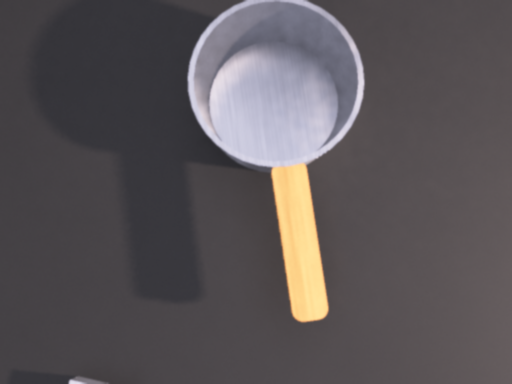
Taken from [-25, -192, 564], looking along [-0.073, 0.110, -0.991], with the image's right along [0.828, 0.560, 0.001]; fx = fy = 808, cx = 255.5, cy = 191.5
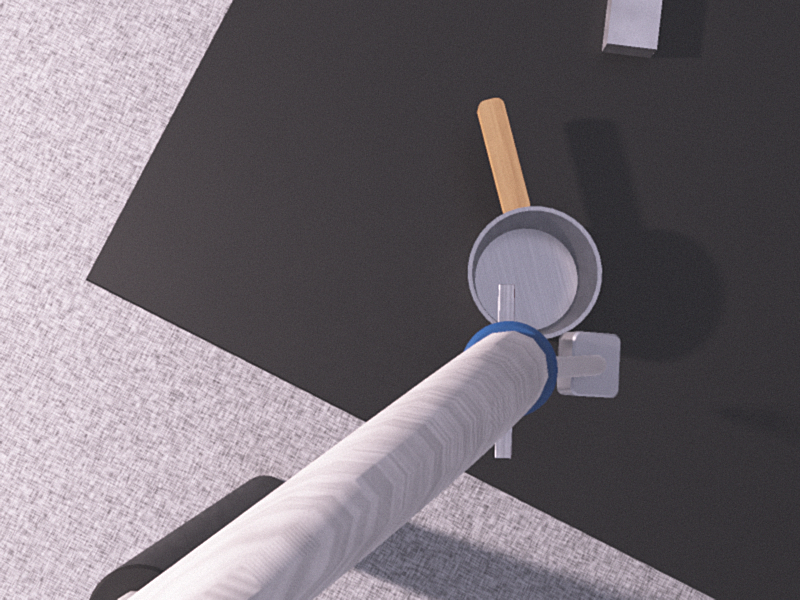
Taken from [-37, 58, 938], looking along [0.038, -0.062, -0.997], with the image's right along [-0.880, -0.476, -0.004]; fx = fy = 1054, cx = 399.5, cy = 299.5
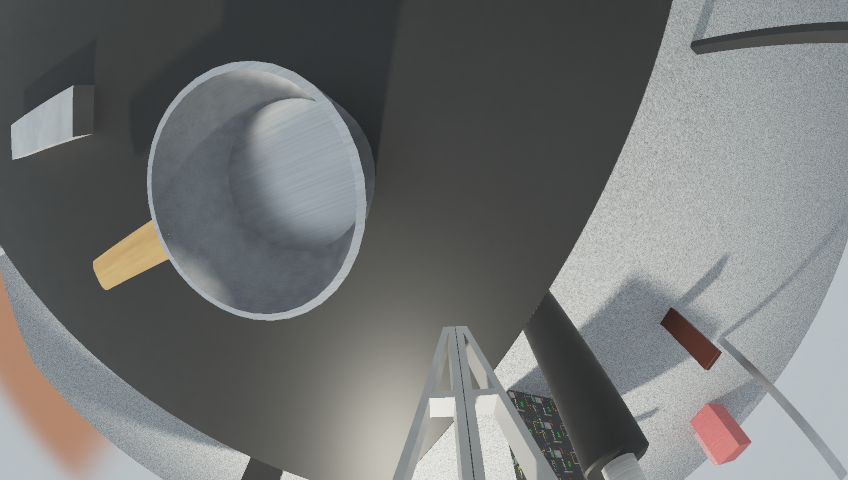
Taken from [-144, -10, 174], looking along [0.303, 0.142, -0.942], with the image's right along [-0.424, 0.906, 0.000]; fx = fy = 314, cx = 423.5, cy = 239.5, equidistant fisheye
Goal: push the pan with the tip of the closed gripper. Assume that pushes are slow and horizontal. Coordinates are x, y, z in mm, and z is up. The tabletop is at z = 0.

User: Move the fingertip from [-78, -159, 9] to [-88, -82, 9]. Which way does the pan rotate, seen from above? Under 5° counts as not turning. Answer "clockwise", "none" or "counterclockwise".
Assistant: none

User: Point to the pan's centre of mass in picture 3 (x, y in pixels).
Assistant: [264, 188]
